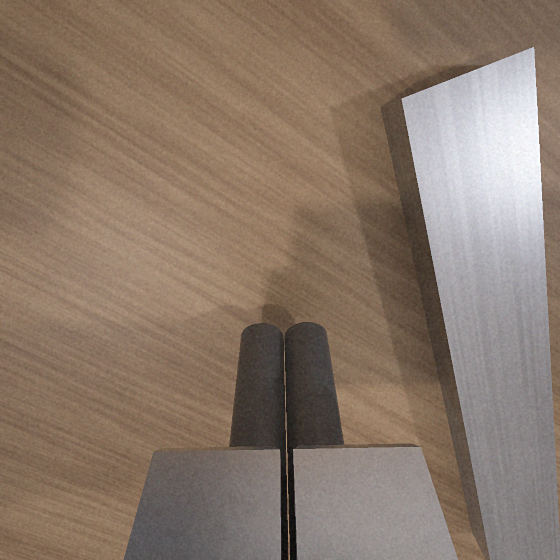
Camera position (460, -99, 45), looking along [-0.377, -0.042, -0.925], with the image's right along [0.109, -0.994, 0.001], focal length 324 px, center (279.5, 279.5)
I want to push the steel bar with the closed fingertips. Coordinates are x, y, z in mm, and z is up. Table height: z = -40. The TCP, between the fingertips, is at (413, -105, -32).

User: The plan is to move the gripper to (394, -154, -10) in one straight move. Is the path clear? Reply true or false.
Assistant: true

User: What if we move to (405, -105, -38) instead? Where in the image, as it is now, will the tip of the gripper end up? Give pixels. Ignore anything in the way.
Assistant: (280, 347)
